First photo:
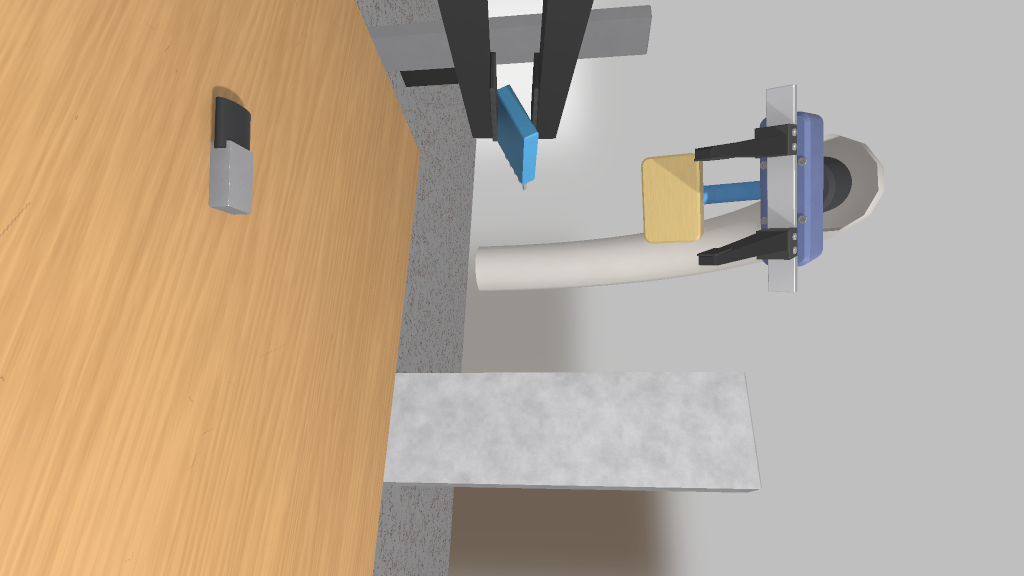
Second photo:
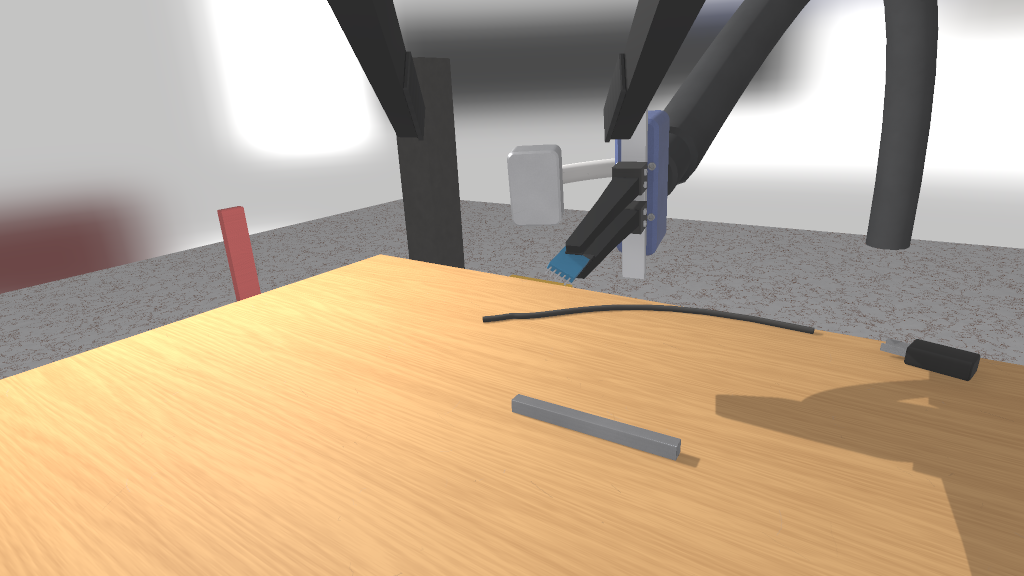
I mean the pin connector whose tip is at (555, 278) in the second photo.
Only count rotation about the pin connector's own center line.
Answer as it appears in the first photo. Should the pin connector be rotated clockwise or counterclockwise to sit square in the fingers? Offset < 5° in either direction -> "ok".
Clockwise
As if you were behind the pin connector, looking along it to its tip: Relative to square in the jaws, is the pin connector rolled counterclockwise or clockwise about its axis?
Counterclockwise
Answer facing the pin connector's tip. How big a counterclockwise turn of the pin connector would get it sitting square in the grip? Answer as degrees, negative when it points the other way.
+28
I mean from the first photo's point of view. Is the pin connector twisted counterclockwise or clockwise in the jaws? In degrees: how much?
Counterclockwise, 28°
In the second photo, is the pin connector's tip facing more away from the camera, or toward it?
Toward
